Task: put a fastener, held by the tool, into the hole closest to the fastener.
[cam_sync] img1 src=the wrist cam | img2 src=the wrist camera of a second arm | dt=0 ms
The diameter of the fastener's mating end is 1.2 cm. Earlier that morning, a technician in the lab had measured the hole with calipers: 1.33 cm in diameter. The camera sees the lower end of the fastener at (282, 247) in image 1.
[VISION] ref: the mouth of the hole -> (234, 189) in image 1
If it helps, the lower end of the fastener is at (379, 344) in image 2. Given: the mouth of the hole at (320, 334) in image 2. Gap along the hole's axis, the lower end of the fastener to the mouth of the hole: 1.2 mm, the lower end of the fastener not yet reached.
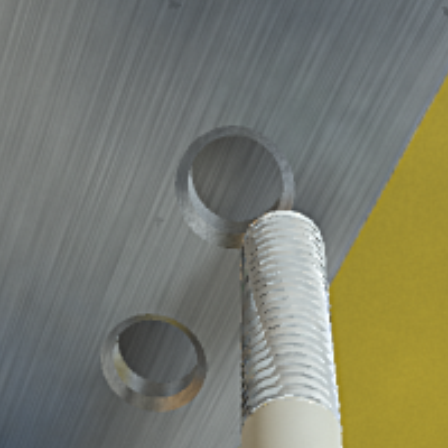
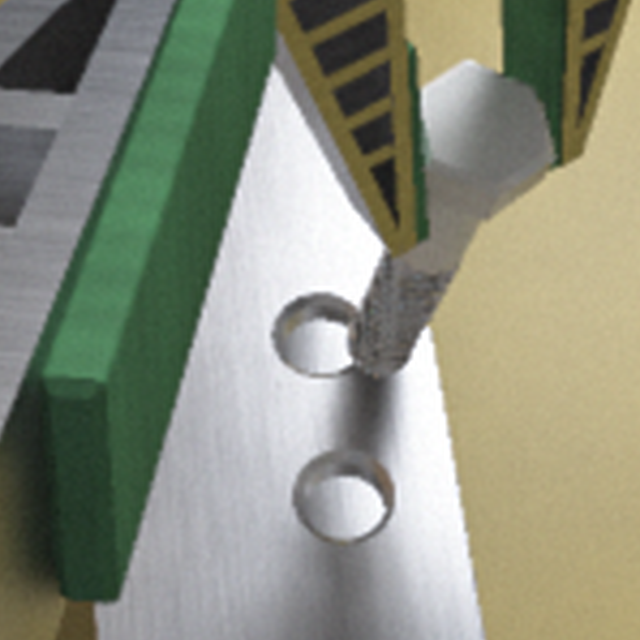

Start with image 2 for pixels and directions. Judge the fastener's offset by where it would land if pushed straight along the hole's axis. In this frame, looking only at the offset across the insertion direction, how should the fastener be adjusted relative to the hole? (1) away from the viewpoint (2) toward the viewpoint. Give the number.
1
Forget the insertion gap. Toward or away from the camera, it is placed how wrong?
Too much toward the camera
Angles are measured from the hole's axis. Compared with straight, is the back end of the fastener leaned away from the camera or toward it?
Toward the camera
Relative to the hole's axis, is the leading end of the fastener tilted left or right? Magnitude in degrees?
Left, 9 degrees
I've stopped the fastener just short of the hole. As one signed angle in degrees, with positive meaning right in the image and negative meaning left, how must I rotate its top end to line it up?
-9°
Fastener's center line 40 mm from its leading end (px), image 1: (290, 432)
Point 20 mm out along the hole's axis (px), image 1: (224, 242)
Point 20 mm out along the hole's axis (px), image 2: (322, 271)
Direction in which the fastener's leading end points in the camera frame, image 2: [-0.21, 0.50, 0.84]
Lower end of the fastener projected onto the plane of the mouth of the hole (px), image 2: (379, 347)
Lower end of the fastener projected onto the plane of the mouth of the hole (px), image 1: (282, 244)
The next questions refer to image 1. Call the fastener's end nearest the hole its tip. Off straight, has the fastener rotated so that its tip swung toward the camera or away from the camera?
Toward the camera
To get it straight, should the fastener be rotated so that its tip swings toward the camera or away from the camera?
Away from the camera
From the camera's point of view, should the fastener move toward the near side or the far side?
Toward the near side.
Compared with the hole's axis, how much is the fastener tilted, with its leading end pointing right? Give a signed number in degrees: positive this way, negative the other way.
-5
